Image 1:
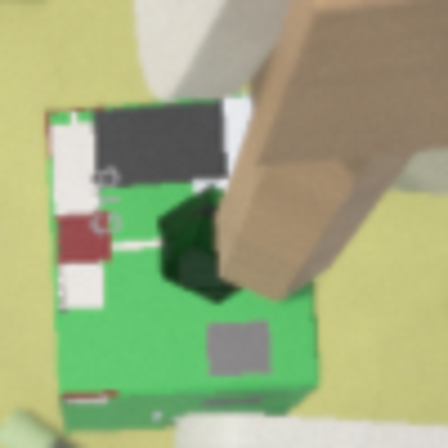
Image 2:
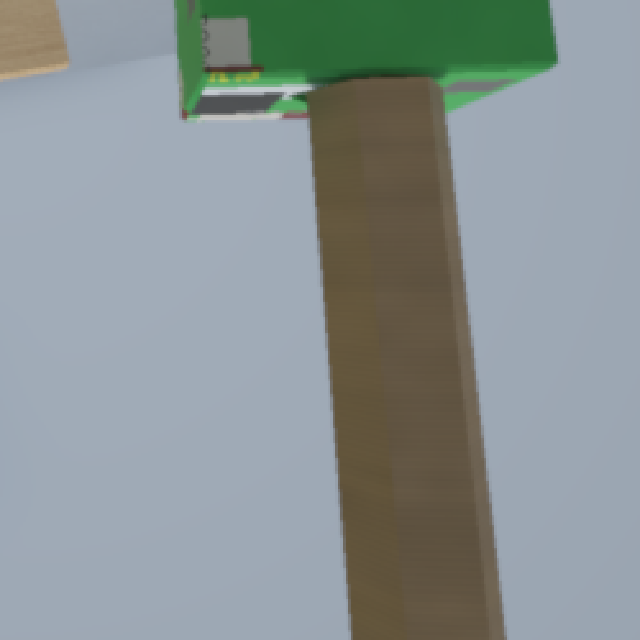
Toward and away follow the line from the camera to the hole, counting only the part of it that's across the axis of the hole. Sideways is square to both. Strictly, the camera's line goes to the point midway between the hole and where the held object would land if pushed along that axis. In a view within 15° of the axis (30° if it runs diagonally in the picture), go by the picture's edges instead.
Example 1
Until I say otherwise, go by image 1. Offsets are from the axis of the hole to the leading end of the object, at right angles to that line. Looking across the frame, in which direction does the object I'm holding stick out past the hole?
To the right.
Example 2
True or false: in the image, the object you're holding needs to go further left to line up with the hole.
True
